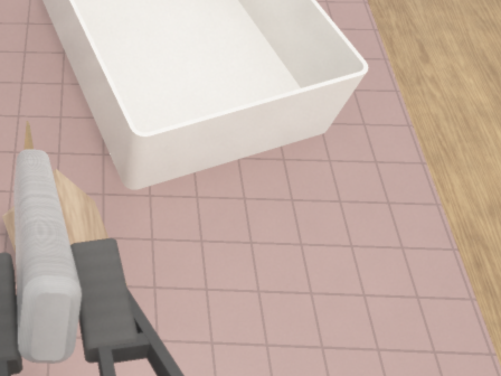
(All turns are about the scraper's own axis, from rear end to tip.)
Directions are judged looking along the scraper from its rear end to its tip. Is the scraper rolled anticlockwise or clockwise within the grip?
clockwise

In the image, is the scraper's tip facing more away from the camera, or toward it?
away
